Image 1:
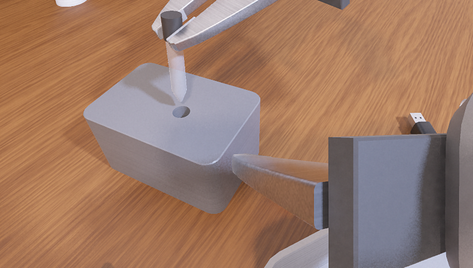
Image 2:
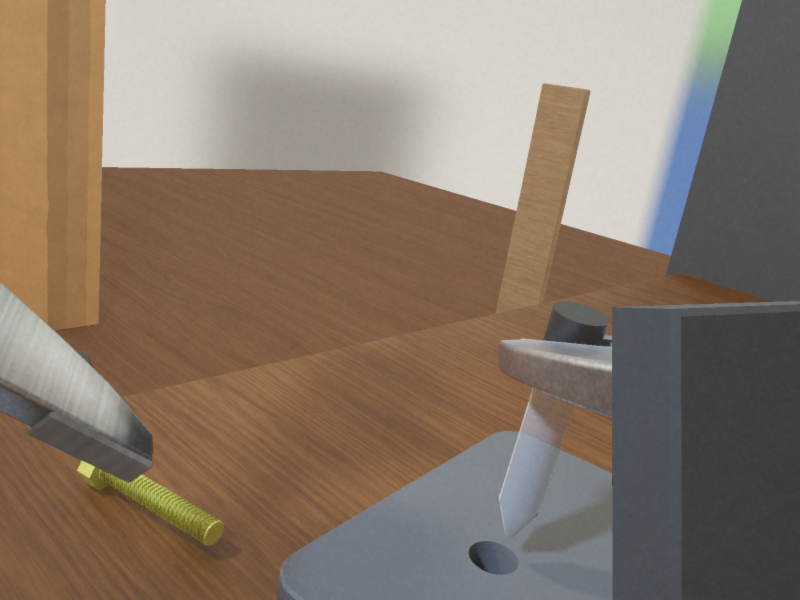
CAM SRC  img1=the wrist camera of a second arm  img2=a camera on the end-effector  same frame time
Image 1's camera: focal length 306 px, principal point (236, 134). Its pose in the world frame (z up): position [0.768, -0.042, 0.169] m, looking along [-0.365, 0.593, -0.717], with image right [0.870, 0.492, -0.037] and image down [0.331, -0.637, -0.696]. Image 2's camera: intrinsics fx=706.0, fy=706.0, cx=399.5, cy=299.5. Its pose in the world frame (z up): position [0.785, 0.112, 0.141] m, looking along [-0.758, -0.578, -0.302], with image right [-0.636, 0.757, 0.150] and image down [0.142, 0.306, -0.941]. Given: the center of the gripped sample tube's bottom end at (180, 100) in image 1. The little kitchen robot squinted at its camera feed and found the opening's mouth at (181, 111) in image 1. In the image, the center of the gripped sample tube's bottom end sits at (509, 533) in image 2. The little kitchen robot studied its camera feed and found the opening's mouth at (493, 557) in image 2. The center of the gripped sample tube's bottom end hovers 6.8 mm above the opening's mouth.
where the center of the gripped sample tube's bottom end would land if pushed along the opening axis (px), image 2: (503, 561)
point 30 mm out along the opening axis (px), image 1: (171, 69)
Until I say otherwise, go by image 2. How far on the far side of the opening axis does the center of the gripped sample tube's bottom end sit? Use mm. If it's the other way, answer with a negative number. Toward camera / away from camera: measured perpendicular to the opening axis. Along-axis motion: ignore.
-0.3
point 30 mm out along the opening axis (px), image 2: (522, 429)
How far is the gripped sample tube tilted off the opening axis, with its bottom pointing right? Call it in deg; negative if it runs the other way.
-4
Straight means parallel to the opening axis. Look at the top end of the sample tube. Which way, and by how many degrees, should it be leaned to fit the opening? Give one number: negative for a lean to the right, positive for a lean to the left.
+4°
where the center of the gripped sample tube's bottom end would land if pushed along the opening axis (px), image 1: (182, 109)
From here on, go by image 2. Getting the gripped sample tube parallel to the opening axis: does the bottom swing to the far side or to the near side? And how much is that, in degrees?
near side, 4°
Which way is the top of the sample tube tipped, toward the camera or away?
toward
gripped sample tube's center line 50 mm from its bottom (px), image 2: (581, 313)
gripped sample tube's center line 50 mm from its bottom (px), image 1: (171, 14)
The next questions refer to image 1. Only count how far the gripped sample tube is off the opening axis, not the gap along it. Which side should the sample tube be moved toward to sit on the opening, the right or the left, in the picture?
left
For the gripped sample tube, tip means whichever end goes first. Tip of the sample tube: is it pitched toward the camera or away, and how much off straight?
Toward, 2°
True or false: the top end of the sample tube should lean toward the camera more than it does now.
True
